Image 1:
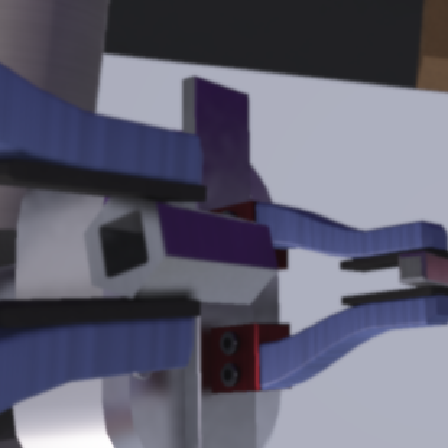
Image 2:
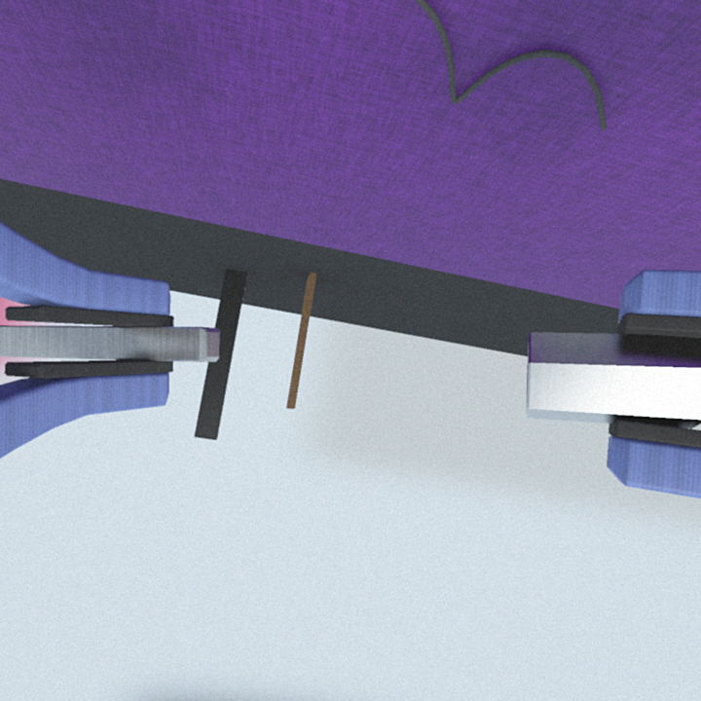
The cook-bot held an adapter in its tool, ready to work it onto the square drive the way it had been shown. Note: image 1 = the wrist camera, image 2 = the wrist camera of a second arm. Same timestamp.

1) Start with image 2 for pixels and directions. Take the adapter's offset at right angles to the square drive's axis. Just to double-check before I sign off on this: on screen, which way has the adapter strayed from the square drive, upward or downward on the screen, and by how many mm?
Downward, 4.0 mm

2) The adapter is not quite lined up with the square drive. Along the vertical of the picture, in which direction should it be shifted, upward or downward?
Upward

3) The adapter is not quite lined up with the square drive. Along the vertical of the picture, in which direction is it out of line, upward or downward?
Downward

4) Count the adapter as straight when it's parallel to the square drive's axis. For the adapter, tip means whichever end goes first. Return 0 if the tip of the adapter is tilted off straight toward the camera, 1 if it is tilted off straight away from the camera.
1

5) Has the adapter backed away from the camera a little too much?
No
